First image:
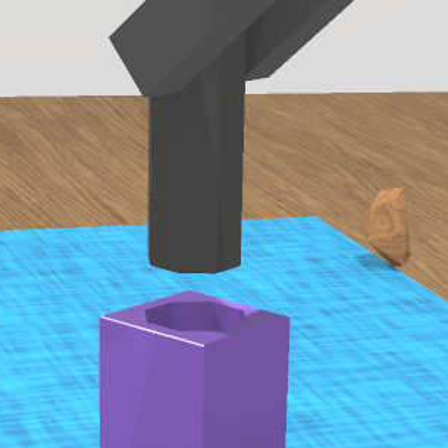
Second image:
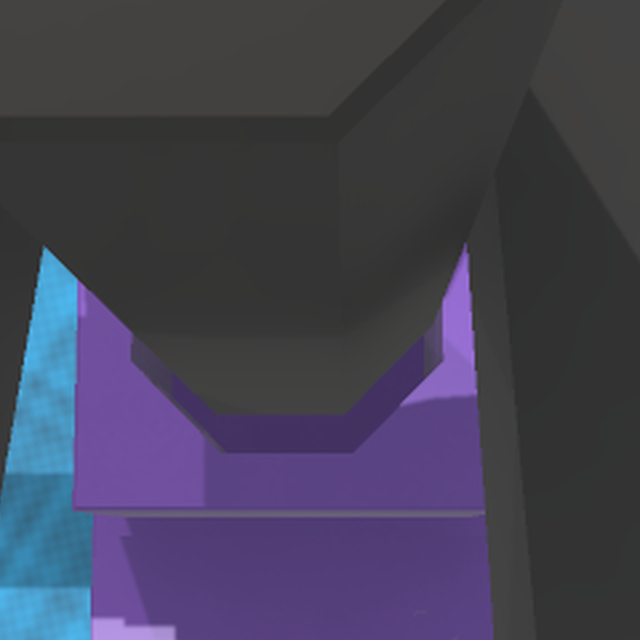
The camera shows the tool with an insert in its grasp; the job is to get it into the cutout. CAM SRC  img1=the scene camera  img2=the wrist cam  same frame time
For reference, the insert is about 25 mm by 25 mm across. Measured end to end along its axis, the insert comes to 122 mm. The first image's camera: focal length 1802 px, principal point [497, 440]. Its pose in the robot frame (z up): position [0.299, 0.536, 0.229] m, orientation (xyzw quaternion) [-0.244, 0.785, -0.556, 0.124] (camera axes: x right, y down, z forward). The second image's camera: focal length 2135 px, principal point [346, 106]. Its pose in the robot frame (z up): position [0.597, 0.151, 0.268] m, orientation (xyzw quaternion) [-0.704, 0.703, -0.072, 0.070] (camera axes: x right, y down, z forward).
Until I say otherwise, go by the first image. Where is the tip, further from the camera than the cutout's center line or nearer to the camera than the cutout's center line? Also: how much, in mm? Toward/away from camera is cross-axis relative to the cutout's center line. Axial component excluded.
further, 0.6 mm
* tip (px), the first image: [193, 261]
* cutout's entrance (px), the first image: [196, 316]
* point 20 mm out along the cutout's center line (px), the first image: [197, 247]
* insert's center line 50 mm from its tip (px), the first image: [196, 82]
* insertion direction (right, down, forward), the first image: [-0.08, 0.93, 0.35]
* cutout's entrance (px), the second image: [287, 296]
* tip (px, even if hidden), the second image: [281, 263]
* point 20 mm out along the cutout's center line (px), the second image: [281, 268]
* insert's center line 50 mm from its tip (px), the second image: [256, 156]
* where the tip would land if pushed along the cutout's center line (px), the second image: [286, 285]
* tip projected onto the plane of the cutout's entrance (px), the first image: [192, 315]
